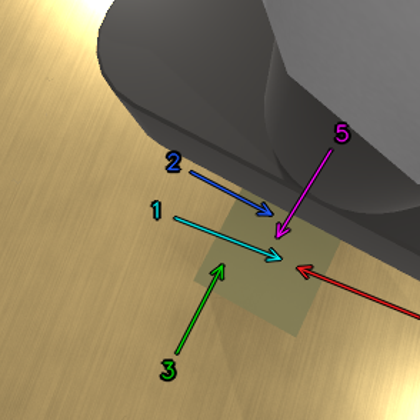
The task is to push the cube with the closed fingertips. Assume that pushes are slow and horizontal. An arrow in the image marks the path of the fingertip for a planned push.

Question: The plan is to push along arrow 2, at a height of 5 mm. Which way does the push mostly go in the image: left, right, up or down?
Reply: right

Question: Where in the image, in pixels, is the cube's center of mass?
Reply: [266, 255]

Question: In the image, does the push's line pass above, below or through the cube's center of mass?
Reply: Above it

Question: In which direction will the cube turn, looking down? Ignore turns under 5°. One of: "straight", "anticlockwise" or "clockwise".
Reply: clockwise
